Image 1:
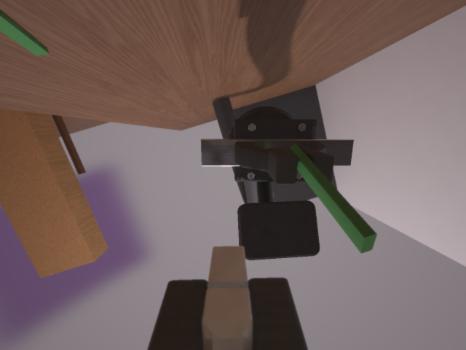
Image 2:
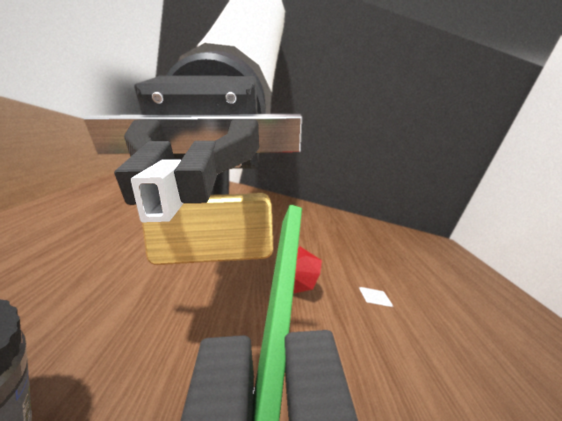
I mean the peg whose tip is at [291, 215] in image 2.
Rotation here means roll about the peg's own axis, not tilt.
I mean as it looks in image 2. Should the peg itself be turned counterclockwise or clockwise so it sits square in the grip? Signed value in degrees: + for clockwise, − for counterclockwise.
-14
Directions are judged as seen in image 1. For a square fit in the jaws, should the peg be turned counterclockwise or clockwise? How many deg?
clockwise, 14°
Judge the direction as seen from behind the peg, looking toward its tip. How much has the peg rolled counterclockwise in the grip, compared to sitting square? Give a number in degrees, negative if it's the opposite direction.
-14
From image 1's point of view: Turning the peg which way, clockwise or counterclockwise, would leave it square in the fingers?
clockwise
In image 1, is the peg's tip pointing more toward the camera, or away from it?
toward
